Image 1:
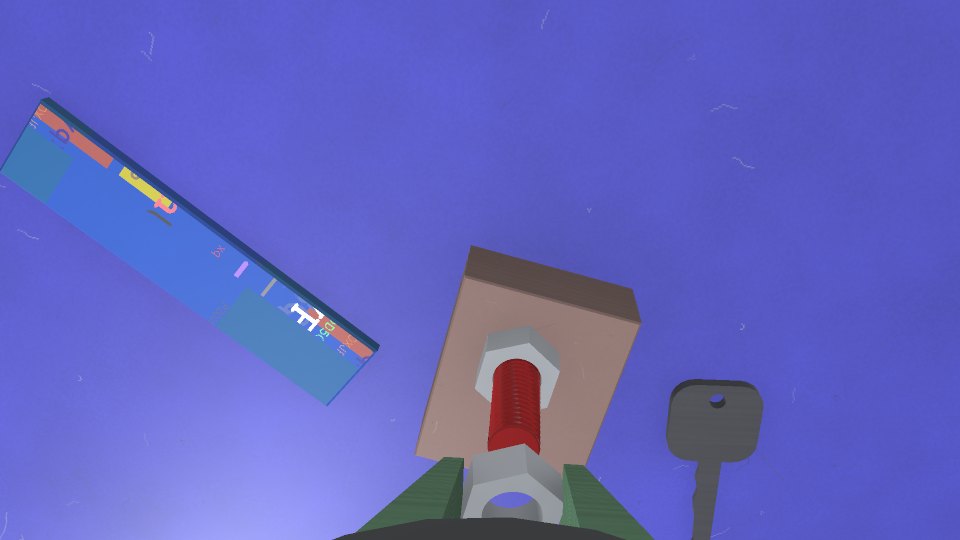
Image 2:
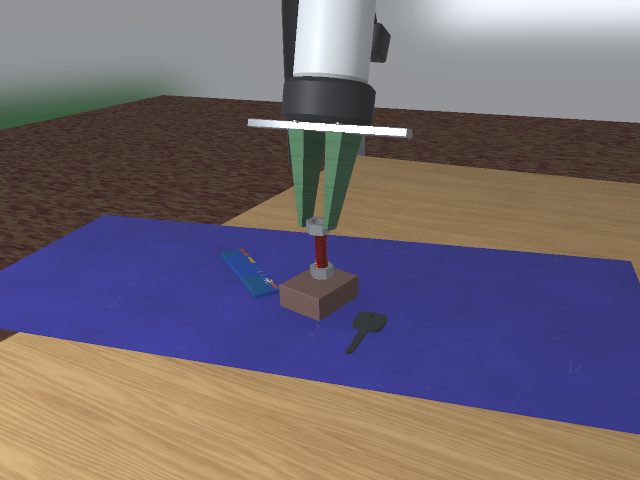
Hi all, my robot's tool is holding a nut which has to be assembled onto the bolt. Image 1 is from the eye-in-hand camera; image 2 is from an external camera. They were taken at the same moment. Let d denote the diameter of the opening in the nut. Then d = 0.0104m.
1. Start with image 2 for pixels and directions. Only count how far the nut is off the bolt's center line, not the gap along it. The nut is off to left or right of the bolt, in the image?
Left

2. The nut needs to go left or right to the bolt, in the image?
Right

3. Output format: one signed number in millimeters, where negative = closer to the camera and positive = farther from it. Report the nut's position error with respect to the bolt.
-3.3

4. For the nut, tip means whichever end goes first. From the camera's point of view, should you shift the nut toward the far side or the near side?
The far side

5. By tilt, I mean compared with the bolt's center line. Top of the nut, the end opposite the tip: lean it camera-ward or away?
Away

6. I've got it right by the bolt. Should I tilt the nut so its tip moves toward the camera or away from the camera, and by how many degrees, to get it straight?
Tip toward the camera, 1.9°

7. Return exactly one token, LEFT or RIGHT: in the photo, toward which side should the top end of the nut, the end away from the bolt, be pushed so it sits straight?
LEFT

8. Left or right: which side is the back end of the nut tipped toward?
Right

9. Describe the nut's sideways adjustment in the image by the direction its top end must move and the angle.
Left, 3.8°
